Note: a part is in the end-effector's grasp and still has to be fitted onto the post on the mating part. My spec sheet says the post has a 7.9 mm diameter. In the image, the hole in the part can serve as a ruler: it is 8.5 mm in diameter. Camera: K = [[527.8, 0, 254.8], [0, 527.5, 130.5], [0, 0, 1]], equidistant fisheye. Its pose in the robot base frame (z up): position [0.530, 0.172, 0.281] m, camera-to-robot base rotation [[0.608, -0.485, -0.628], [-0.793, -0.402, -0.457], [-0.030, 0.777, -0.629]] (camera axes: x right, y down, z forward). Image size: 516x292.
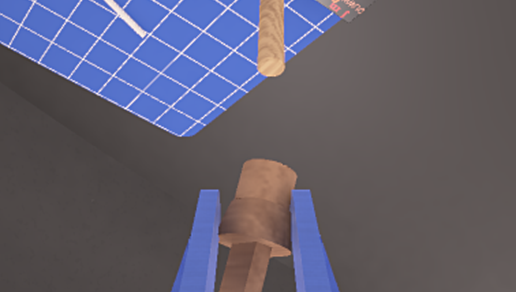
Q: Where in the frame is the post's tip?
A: x=270, y=68
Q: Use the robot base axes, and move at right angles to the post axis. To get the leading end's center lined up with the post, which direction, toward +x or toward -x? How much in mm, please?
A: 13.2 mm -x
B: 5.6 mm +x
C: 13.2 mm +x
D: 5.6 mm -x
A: B
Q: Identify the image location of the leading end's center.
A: x=270, y=170
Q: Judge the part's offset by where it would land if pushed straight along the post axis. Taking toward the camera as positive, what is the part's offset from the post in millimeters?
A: -7.3 mm
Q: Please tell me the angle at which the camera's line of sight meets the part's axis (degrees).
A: 69°
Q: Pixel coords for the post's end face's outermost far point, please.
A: x=270, y=76
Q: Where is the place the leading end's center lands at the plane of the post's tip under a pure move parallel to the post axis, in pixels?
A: x=271, y=86
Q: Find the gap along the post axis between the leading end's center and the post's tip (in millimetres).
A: 30.2 mm
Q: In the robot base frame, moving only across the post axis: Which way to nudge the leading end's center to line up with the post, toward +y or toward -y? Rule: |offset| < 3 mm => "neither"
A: +y
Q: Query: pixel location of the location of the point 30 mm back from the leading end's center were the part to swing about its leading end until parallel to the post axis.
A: x=268, y=276
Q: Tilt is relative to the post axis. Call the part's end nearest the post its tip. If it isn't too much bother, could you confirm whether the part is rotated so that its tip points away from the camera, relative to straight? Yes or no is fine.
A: No
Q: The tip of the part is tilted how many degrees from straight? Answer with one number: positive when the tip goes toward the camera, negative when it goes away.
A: +13°
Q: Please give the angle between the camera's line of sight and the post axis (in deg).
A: 44°
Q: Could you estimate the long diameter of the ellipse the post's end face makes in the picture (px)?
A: 22 px
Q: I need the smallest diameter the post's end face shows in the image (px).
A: 16 px
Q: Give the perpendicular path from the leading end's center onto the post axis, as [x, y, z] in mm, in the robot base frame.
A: [5.6, 4.7, 0.0]
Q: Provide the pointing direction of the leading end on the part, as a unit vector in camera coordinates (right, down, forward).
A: [0.24, -0.88, 0.42]
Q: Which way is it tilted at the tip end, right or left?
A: right
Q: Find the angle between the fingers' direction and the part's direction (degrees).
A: 44°
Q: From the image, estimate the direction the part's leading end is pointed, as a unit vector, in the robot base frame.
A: [0.30, -0.03, -0.95]
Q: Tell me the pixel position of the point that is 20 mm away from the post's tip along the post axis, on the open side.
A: x=270, y=122
